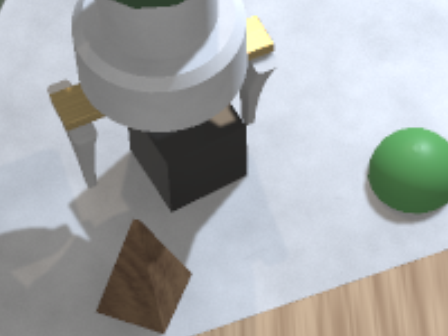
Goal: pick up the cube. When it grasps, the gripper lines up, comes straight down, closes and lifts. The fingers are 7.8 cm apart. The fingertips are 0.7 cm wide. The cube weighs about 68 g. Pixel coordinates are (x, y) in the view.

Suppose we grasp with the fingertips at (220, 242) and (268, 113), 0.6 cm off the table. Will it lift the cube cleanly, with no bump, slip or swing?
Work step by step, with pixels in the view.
Way in: clear.
The fingers overlap it by 3.6 cm from their tips.
They meet a corner or a slope.
That's too steep for friction to hold.
Answer: No
